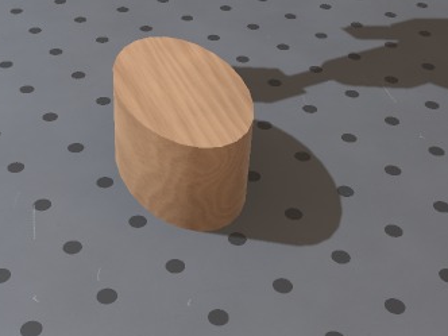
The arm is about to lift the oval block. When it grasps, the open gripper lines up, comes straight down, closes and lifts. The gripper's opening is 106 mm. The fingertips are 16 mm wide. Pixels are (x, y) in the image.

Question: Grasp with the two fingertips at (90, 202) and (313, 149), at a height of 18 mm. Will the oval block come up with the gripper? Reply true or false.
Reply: true
